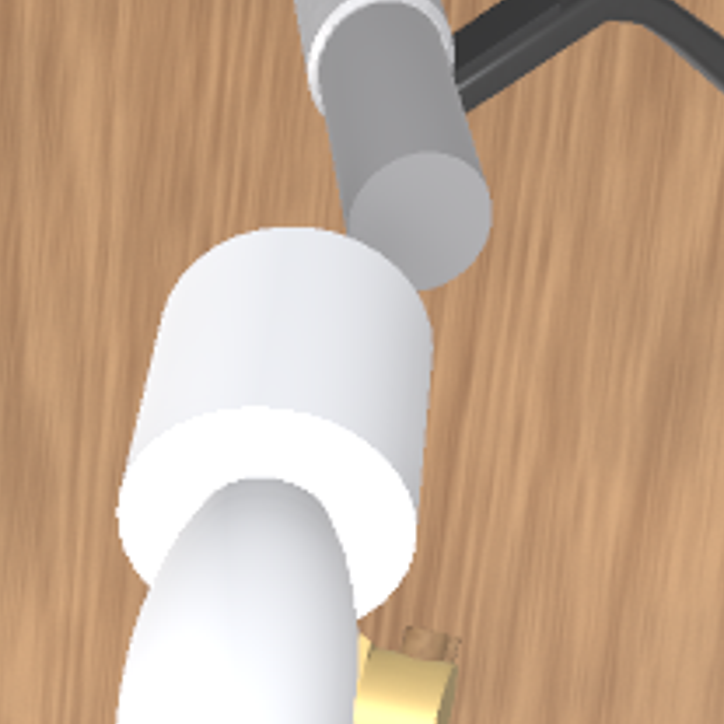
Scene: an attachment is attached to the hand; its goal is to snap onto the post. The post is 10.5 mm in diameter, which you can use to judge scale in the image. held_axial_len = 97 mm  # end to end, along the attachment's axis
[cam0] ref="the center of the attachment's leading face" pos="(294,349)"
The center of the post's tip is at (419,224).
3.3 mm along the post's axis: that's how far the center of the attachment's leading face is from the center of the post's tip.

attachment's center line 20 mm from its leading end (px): (264,533)
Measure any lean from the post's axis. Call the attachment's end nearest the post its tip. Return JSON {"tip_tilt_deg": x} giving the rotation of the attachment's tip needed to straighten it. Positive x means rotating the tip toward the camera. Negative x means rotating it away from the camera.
{"tip_tilt_deg": -3}
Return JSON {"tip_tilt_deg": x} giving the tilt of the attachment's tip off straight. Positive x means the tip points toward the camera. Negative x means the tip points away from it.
{"tip_tilt_deg": 3}
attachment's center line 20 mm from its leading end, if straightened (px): (316,510)
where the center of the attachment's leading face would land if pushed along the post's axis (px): (291,325)
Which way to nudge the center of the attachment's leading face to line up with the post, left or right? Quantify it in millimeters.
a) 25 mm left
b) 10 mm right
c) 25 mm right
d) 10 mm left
b
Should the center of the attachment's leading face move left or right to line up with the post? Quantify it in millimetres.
10 mm right
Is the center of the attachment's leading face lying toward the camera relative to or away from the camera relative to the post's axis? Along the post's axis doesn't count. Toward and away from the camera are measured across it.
away
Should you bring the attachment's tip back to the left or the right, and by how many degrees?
The left, 11°
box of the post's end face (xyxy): [347, 152, 491, 291]
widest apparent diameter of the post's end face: 152 px
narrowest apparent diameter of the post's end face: 131 px
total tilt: 11 degrees
